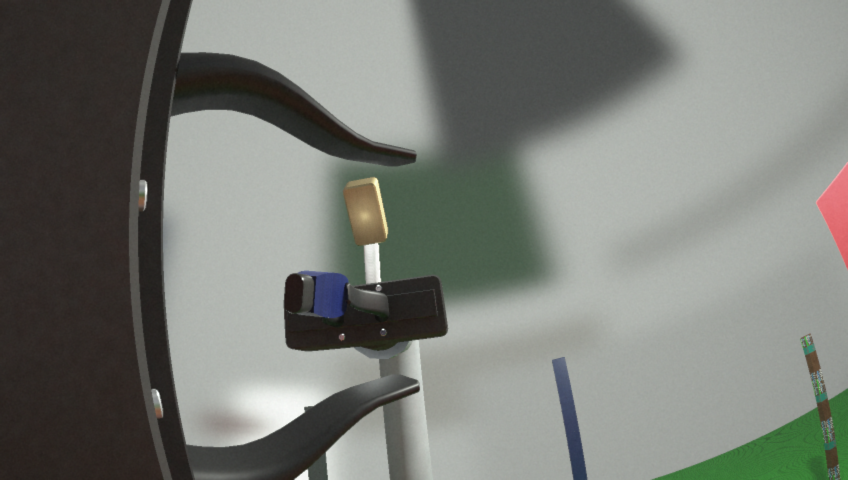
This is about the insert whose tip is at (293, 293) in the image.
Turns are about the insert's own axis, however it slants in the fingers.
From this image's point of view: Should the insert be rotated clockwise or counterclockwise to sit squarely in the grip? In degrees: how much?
12 deg counterclockwise
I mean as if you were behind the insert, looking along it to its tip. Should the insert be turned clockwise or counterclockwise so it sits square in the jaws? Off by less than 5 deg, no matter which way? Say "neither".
clockwise
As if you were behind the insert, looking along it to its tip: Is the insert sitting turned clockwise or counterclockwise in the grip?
counterclockwise
